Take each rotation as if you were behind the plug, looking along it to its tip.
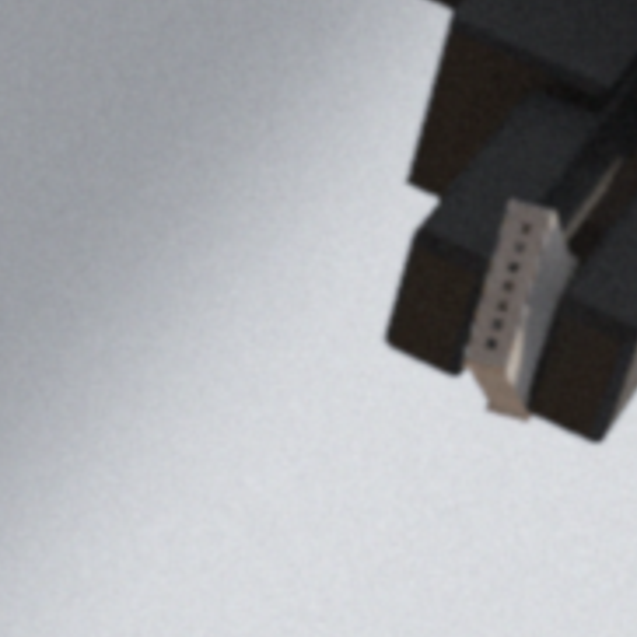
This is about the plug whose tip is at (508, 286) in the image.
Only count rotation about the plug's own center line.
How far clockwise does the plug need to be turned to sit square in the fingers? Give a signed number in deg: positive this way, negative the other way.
-10.2
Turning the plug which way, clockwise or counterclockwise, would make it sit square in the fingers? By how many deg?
10.2° counterclockwise
